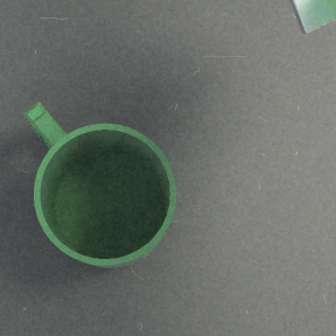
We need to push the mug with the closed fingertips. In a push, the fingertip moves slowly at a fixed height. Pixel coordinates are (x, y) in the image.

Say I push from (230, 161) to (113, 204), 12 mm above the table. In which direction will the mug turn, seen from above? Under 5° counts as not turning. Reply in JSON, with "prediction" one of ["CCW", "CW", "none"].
{"prediction": "CW"}
